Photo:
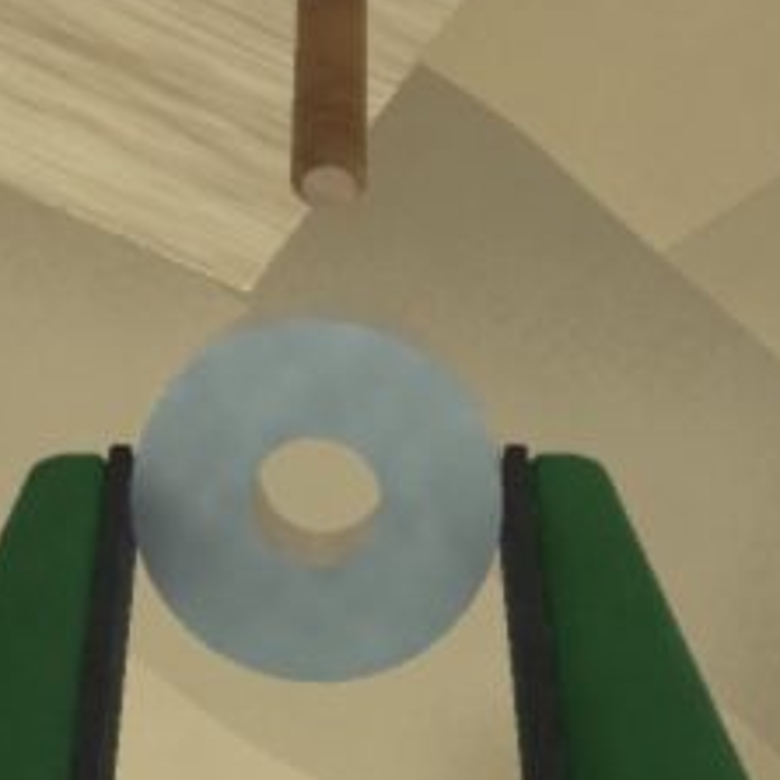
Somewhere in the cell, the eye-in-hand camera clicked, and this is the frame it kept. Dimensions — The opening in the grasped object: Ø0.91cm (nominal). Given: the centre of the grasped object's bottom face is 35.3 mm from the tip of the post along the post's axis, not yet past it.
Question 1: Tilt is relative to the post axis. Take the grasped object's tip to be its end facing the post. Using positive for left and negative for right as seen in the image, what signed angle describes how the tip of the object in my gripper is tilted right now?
-3.5°
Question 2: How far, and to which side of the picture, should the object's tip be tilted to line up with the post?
3.5° to the left
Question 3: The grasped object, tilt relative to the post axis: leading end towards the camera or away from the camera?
Away
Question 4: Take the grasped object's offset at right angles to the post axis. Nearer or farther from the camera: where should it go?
farther
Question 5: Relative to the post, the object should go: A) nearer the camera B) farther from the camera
B
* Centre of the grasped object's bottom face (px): (323, 470)
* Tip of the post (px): (328, 187)
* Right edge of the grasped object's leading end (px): (501, 476)
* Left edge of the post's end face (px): (302, 187)
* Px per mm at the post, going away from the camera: 9.4
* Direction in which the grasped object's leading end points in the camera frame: [0.07, -0.10, 0.99]
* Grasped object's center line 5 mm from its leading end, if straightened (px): (322, 520)
